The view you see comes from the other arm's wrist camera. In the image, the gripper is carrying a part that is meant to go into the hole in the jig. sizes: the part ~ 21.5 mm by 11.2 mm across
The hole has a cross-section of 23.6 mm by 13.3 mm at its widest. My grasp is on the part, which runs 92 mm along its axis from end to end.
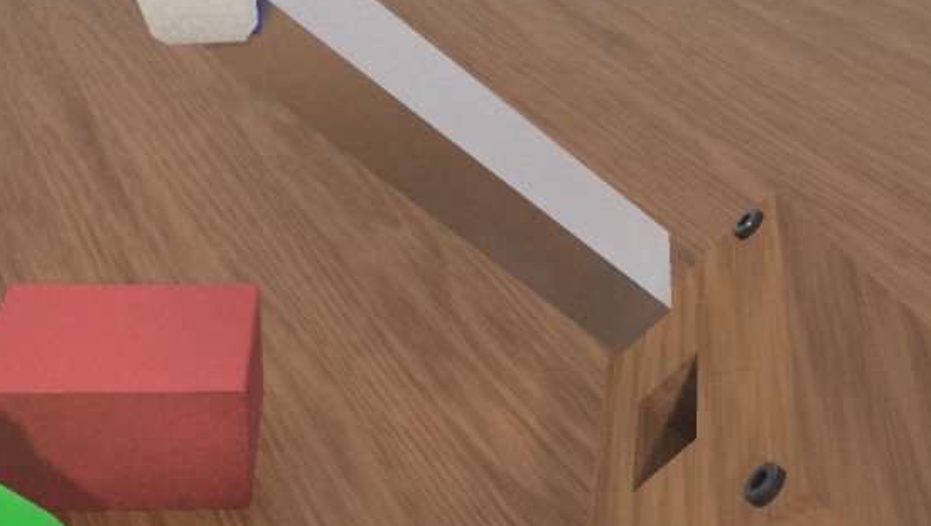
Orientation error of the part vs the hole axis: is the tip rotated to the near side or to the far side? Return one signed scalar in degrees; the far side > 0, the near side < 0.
+5
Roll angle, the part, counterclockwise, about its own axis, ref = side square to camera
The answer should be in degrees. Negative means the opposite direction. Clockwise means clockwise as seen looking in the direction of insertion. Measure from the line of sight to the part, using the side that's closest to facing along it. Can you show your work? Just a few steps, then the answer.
Across its tip, its midline runs from [620, 314] to [670, 269]
Square to the camera, that would run from [622, 321] to [667, 263]
So it's rolled about 26° clockwise
Answer: -26
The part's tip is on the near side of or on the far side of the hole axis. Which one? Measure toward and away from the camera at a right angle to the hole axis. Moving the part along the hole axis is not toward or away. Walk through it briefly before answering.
Tip at [644, 292], hole at [666, 419]
Gap along the axis ≈ 11.5 mm
Pushed straight in, it lands at [699, 336]
Its miss has a component of 25.8 px to the far side
Scale that way ≈ 2.37 px/mm
Offset = 25.8 / 2.37 = 10.9 mm
Answer: Far side
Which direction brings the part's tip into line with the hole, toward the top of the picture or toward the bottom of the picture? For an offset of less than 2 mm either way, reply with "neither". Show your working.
Tip at [644, 292], hole at [666, 419]
Gap along the axis ≈ 11.5 mm
Pushed straight in, it lands at [699, 336]
Its miss has a component of 84.7 px toward the top of the picture
Scale that way ≈ 6.6 px/mm
Offset = 84.7 / 6.6 = 12.8 mm
Answer: Down
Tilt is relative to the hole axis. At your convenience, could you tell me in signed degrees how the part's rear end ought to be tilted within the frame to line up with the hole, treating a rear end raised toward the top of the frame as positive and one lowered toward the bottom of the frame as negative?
+2°
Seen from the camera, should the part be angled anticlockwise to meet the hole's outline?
Yes
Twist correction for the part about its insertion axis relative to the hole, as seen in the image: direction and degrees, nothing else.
counterclockwise 2°
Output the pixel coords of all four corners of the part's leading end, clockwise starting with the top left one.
[620, 276], [668, 232], [671, 309], [619, 355]
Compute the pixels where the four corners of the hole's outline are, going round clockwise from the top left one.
[639, 402], [697, 350], [696, 438], [632, 493]
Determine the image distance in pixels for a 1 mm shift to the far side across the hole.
2.5
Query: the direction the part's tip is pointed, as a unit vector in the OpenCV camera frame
[0.75, 0.57, 0.33]
